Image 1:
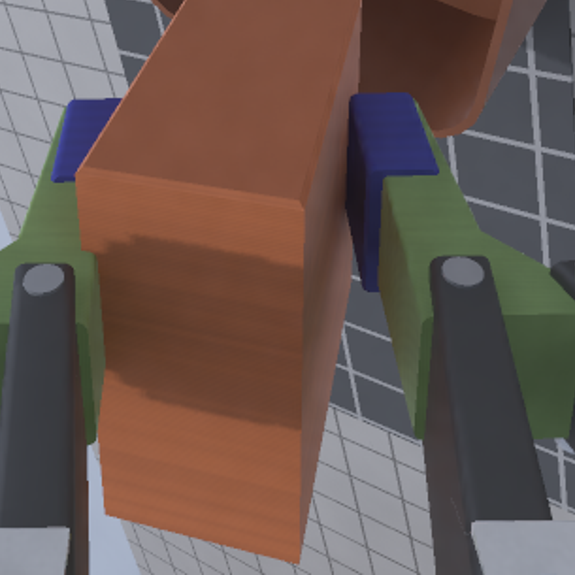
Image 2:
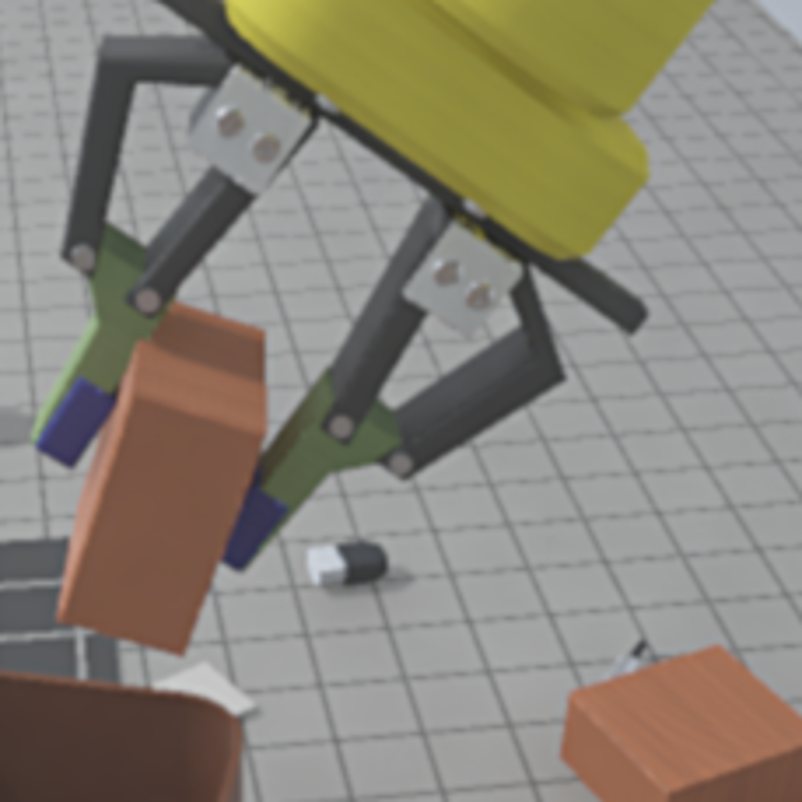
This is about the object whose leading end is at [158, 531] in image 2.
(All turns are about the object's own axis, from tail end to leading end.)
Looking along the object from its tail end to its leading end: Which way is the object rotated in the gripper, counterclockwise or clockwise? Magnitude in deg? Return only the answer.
clockwise, 16 degrees
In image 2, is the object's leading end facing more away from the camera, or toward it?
toward
